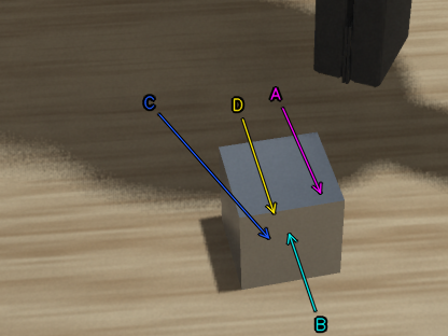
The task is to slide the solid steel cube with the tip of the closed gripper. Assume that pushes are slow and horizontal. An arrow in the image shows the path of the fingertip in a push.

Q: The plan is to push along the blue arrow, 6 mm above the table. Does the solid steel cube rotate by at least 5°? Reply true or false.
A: true
